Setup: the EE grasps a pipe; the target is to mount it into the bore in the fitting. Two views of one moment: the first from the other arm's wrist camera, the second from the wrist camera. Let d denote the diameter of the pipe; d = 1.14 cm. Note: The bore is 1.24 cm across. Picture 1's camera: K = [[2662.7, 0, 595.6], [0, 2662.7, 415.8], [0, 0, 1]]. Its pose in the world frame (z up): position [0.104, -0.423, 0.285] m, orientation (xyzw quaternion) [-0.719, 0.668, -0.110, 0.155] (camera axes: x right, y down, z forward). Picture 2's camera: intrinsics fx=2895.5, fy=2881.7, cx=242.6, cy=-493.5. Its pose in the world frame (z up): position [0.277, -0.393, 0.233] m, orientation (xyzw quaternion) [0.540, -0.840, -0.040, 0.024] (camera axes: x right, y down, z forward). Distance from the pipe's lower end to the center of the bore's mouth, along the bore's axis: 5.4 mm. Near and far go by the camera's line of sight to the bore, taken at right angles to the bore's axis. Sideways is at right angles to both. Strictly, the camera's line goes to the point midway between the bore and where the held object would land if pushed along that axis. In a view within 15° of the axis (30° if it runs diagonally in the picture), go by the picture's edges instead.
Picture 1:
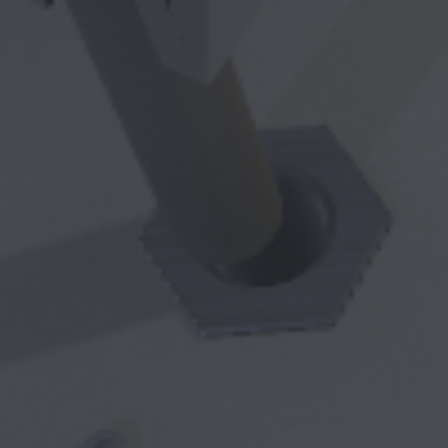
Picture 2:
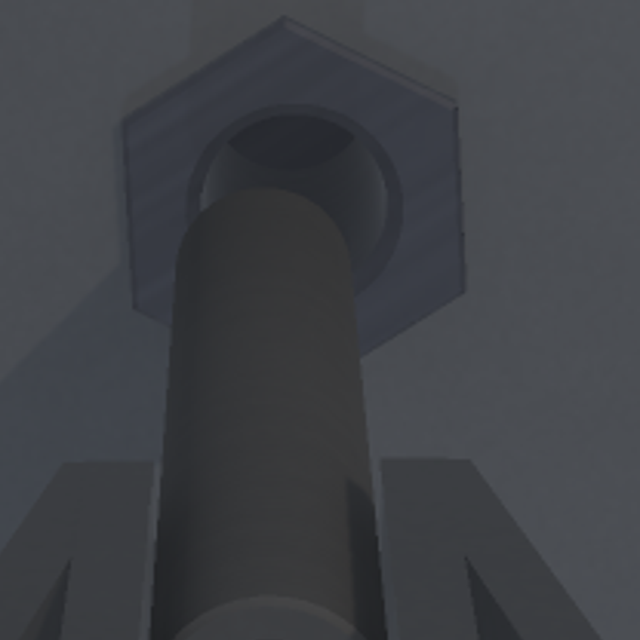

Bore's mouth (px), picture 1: (264, 226)
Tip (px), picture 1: (225, 212)
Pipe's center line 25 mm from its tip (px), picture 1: (175, 89)
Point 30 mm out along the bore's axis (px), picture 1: (209, 80)
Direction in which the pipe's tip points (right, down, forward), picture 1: [0.05, 0.37, 0.93]
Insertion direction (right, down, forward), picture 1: [0.05, 0.37, 0.93]
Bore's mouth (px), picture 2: (294, 209)
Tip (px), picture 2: (263, 272)
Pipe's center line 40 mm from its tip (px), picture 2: (267, 552)
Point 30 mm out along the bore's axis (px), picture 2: (302, 388)
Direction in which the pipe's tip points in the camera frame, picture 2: [0.00, -0.09, 1.00]
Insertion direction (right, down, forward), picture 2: [0.00, -0.09, 1.00]
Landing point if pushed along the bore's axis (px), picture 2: (262, 243)
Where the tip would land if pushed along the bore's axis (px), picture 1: (234, 236)

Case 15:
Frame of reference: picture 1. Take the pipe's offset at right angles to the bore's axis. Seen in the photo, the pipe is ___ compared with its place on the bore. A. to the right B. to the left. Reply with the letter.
B
